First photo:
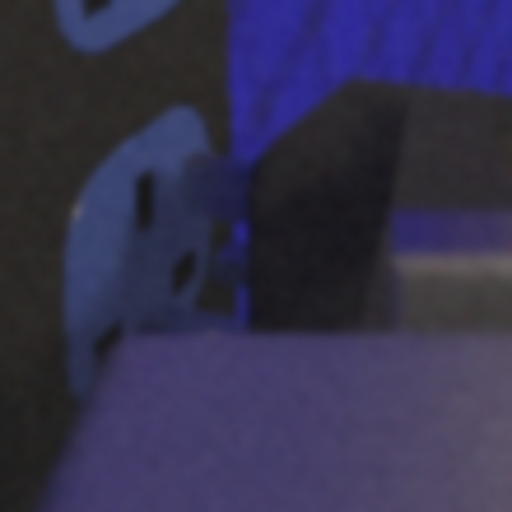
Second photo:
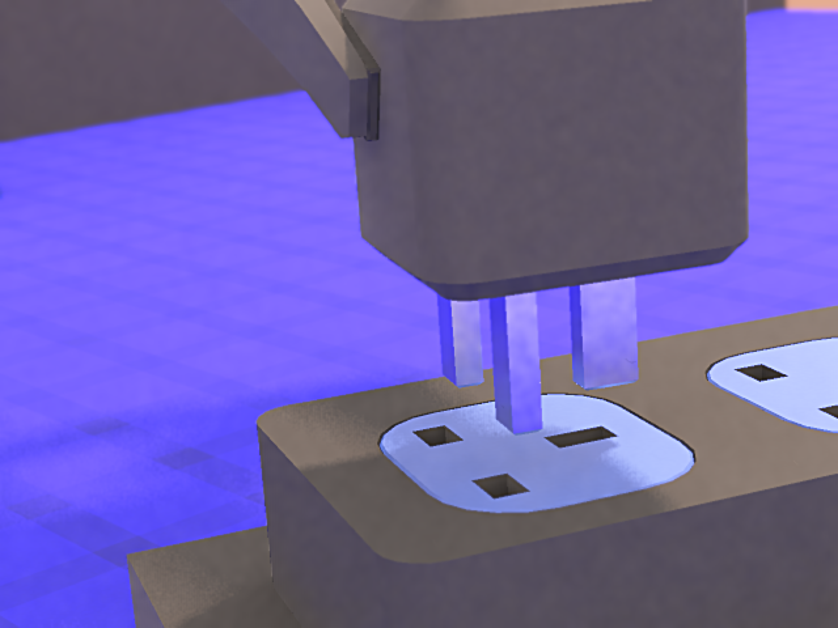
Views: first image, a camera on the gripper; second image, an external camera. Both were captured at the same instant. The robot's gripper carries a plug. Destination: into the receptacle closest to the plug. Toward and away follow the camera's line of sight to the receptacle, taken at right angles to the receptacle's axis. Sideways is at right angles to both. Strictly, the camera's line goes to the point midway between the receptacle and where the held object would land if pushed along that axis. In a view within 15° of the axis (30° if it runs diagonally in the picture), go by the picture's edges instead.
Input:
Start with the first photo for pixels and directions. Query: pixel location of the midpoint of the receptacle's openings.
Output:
(146, 247)
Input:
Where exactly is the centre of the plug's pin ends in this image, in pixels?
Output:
(185, 230)
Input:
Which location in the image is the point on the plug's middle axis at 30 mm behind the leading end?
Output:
(365, 261)
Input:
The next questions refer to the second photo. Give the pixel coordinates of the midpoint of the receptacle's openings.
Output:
(531, 446)
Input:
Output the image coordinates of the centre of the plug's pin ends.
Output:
(555, 392)
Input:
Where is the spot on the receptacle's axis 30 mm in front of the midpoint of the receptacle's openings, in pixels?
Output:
(520, 232)
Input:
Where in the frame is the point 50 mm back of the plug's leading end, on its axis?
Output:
(537, 20)
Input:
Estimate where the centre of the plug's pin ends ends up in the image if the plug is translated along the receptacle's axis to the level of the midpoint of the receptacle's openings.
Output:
(557, 441)
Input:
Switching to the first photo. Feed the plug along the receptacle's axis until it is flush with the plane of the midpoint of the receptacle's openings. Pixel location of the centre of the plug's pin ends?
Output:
(145, 223)
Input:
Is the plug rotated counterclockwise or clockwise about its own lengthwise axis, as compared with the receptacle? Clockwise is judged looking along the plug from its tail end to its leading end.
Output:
clockwise
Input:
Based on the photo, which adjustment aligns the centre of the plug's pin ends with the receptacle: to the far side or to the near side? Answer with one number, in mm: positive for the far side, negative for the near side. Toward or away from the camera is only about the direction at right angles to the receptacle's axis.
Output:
2.0
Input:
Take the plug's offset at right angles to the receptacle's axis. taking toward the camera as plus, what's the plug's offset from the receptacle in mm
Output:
+2.0 mm
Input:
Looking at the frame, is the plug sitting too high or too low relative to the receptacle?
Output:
Too high
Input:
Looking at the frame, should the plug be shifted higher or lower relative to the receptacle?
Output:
Lower
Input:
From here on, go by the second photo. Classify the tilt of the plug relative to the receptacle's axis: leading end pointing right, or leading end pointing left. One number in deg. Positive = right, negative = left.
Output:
0
